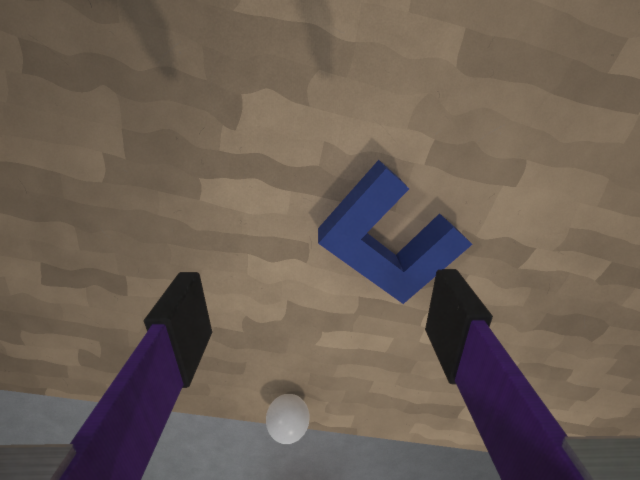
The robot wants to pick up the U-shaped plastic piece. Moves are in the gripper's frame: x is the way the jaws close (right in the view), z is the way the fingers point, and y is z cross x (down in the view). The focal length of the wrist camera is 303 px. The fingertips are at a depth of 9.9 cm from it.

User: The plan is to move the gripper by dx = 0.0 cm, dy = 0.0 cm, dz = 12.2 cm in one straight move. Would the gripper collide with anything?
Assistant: Yes

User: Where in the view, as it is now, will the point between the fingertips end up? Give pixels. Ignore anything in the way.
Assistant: (317, 189)

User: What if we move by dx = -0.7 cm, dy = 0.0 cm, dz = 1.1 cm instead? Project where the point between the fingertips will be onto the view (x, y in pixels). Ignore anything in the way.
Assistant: (299, 283)

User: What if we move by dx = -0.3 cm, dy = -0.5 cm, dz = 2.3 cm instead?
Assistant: (311, 255)

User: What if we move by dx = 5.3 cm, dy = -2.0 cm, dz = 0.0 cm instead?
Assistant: (495, 248)

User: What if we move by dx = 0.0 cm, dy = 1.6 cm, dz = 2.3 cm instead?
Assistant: (318, 297)

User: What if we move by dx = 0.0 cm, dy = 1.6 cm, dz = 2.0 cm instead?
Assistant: (319, 304)

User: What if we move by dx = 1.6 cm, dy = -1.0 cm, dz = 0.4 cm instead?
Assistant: (368, 270)

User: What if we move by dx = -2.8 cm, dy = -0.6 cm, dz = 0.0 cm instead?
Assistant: (229, 288)

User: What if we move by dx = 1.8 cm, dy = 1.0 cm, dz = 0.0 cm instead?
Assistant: (371, 324)
